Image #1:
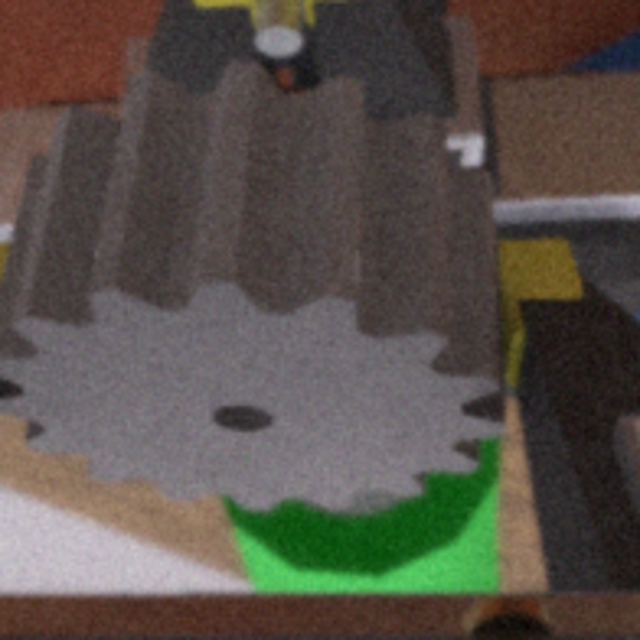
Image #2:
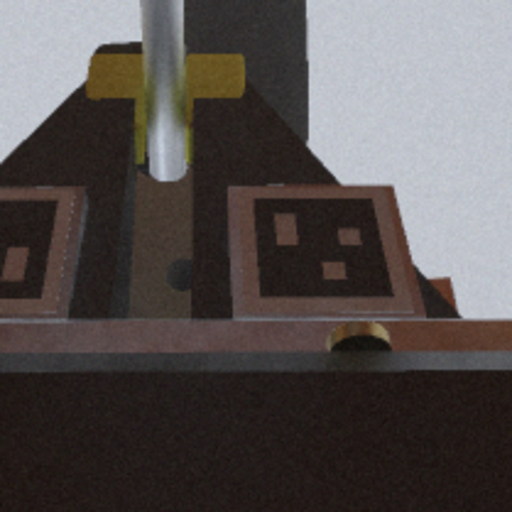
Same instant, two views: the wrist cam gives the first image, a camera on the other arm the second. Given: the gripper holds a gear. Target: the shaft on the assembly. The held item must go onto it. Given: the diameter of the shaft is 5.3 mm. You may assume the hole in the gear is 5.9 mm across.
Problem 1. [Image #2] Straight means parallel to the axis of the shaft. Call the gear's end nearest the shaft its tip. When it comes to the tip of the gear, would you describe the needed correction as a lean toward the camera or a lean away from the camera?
Away

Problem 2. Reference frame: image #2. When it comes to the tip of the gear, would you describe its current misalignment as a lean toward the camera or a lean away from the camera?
Toward

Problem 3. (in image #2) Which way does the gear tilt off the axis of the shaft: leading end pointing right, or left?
Left

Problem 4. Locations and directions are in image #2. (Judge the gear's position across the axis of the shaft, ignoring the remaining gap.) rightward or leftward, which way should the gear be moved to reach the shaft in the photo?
leftward

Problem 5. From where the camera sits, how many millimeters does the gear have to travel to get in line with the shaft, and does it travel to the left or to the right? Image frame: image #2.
2 mm, to the left
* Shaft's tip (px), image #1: (278,42)
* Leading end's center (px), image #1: (261,221)
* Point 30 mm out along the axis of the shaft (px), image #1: (277,279)
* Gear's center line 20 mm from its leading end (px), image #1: (244,393)
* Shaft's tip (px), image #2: (168,168)
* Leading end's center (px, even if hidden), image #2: (183,274)
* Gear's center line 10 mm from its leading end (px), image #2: (187,307)
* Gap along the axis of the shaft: 23 mm
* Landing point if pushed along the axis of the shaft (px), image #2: (180,168)
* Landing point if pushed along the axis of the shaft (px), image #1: (263,42)
